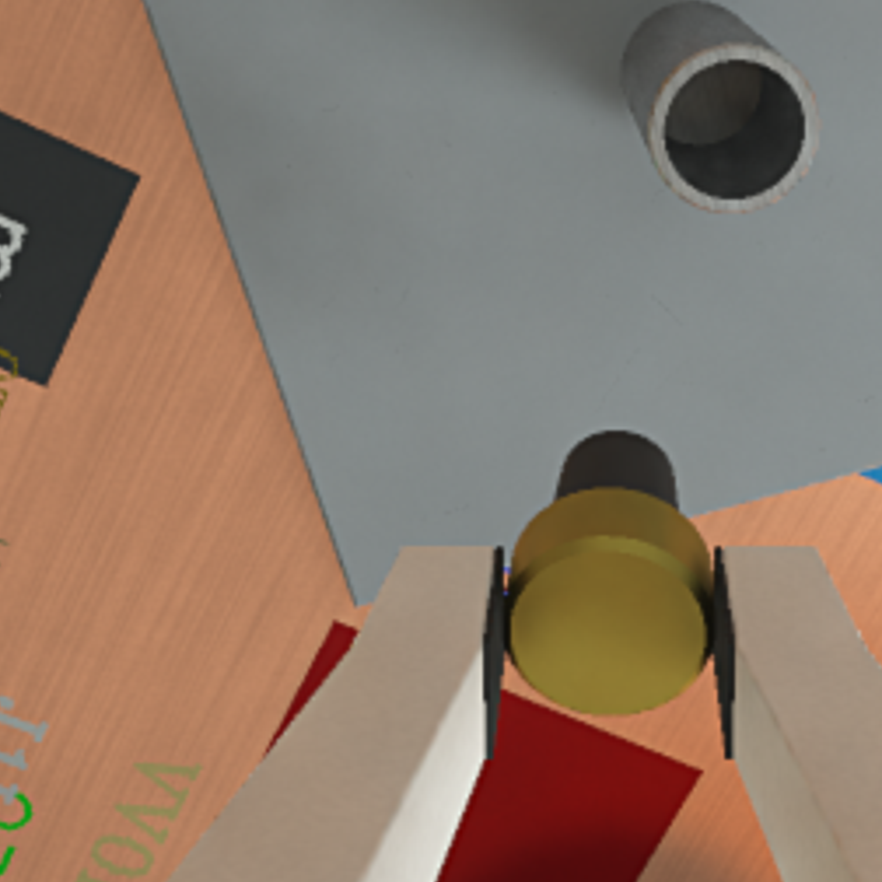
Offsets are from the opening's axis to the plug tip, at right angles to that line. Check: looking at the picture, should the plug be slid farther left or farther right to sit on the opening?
Farther right
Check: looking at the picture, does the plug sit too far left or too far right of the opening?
Too far left
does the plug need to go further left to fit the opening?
no
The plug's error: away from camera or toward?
Away from the camera.
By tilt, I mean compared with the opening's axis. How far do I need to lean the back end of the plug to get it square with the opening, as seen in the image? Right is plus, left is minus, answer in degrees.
8°
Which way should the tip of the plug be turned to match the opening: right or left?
Left
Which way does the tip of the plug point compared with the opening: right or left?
Right
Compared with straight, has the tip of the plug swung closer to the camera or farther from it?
closer
